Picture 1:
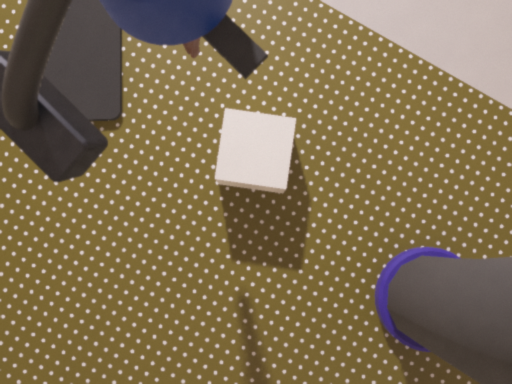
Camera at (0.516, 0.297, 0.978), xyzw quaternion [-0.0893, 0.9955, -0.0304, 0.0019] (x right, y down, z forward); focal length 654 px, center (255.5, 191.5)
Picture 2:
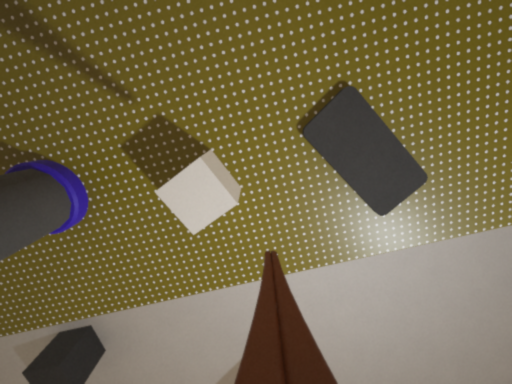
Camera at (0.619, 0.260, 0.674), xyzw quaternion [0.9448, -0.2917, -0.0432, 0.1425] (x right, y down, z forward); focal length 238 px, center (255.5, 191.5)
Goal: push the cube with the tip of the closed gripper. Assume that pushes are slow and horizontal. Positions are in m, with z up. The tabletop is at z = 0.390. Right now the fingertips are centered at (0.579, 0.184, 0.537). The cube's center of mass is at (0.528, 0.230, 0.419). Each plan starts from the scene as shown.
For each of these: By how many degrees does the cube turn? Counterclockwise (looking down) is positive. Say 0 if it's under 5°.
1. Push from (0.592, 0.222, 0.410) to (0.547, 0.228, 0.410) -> 0
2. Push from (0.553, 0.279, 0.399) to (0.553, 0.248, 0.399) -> -19
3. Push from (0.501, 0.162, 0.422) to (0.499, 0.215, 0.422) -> -18
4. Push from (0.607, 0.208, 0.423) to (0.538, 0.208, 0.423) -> -24
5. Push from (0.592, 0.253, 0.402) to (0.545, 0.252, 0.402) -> 19
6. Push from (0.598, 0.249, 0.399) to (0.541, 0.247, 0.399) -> 22
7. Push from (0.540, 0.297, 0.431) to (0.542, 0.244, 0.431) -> -18
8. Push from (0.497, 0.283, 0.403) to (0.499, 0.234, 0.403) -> 32
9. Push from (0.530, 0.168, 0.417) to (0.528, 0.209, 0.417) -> 0
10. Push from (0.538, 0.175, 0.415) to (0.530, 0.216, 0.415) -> 0
